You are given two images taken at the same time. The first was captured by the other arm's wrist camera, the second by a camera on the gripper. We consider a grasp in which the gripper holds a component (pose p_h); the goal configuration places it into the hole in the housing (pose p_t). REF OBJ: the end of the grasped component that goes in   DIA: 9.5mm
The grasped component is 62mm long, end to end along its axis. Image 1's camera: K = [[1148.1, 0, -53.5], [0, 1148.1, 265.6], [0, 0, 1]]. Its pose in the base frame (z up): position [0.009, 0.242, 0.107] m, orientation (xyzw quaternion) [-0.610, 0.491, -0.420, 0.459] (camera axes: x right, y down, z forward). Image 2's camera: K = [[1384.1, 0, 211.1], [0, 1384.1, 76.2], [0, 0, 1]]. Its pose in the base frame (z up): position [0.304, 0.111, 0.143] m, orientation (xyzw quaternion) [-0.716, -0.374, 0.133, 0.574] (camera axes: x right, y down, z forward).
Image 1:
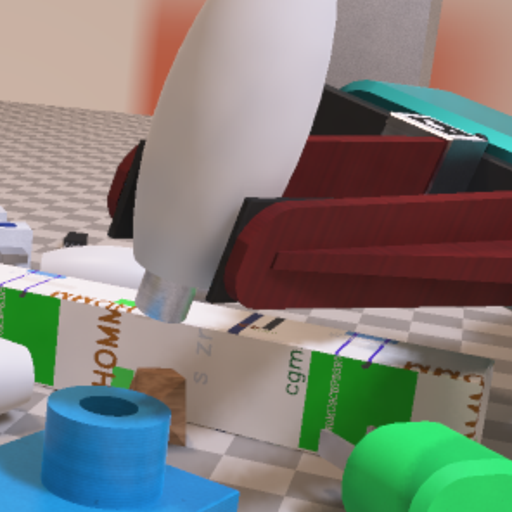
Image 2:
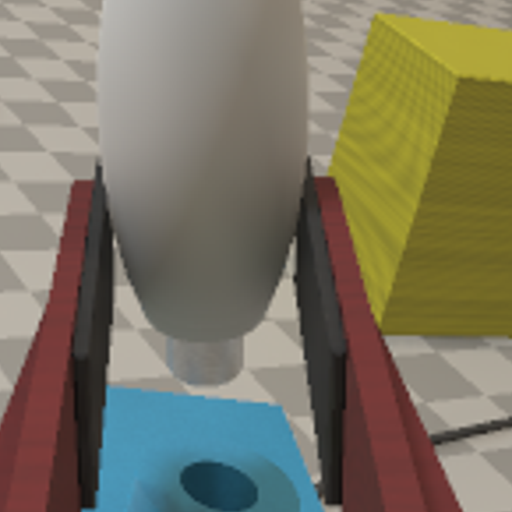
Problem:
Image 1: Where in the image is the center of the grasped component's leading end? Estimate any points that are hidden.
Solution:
[159, 311]

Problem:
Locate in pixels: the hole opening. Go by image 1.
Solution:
[108, 405]

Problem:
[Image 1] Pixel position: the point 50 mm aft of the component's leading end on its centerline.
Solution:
[262, 37]

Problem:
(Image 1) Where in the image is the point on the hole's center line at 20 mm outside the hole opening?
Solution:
[119, 300]

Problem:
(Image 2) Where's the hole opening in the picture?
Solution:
[219, 486]

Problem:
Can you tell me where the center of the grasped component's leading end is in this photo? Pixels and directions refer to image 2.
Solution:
[205, 366]

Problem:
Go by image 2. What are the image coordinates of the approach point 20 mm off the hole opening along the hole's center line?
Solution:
[256, 357]

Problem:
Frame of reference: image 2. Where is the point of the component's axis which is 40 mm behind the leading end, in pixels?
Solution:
[202, 74]

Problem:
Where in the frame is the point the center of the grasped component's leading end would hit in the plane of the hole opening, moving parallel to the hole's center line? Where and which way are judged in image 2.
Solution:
[170, 492]

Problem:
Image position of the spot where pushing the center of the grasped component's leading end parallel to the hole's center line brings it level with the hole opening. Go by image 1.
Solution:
[148, 414]

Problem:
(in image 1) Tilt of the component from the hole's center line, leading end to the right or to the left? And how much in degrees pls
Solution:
left, 13 degrees

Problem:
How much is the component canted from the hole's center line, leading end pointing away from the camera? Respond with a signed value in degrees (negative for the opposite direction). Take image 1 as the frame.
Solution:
7

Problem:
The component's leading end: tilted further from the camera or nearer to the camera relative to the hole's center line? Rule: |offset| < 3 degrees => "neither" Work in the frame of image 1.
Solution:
further

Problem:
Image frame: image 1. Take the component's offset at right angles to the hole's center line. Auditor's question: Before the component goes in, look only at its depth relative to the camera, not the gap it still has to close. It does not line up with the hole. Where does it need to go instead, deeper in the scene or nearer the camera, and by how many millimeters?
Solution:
Deeper in the scene, 1.9 mm

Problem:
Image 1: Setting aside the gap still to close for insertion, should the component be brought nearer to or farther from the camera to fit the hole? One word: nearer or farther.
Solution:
farther

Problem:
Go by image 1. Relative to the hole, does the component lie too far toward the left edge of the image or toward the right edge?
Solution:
It lies too far toward the right edge.
